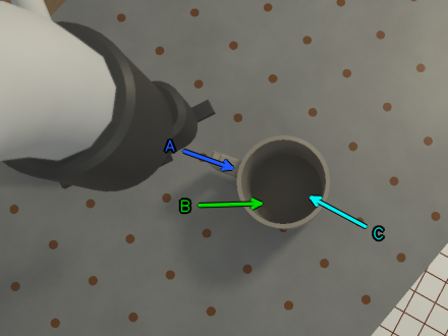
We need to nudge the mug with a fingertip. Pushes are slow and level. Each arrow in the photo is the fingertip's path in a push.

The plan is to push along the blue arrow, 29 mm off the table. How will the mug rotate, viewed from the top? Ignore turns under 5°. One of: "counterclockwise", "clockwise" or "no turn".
no turn
